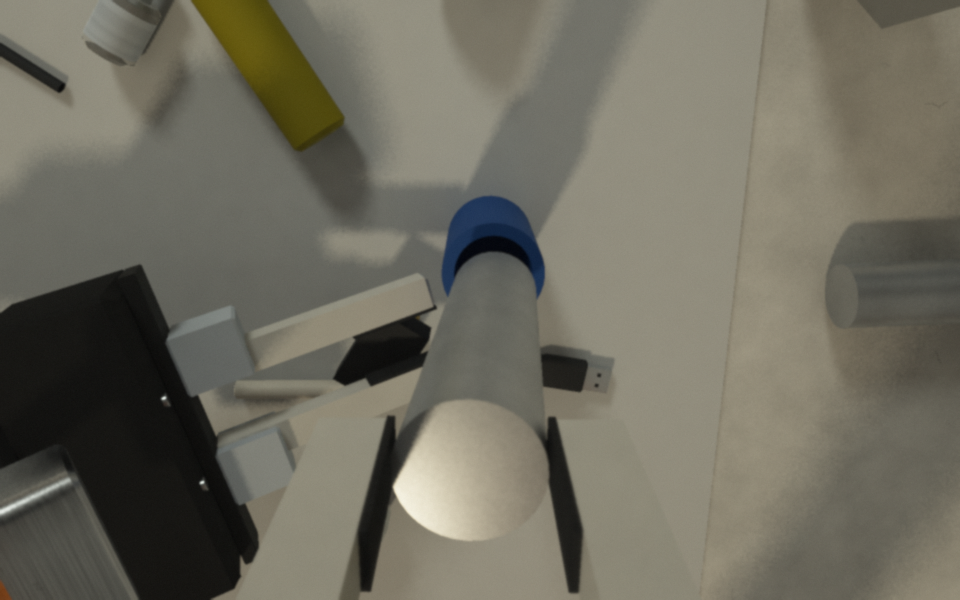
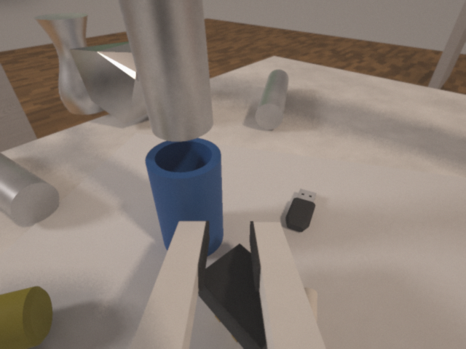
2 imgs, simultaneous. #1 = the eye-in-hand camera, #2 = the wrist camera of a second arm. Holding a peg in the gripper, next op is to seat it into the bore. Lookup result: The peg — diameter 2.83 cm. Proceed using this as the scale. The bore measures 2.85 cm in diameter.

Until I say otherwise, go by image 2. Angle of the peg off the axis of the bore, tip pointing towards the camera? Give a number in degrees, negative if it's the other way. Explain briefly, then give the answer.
If it were straight, the peg would be seen about 64° from end-on
It's seen about 61° from end-on
Its tail end leans 64 - 61 = 3° closer to the camera, so its tip points farther from the camera
So: -3
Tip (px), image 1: (494, 292)
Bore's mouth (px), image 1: (493, 274)
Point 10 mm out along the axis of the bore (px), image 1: (494, 281)
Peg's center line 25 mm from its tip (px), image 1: (491, 315)
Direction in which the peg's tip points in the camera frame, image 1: [0.06, -0.29, 0.96]
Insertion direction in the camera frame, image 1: [-0.01, -0.30, 0.95]
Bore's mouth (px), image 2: (183, 155)
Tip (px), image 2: (182, 124)
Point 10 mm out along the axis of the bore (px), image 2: (181, 138)
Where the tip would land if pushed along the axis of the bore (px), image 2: (186, 156)
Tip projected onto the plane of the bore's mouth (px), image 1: (492, 278)

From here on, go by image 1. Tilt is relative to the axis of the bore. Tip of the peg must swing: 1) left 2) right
1

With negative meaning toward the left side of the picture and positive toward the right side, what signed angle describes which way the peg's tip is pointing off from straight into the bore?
+4°

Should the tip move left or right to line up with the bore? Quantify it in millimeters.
0.3 mm right

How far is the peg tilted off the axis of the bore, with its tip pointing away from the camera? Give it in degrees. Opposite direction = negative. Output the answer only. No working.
1
